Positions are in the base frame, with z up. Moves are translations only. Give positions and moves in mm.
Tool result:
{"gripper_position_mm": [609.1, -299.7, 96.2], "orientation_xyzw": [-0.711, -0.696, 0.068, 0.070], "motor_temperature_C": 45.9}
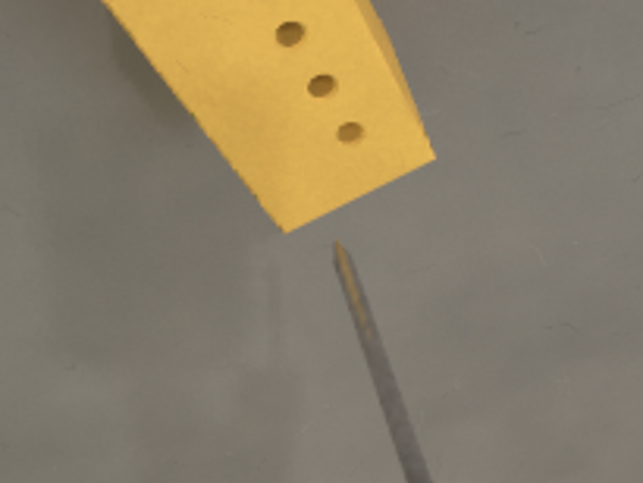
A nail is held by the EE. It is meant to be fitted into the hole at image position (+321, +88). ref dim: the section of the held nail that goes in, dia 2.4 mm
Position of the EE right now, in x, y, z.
[609.1, -299.7, 96.2]
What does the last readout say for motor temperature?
45.9 C
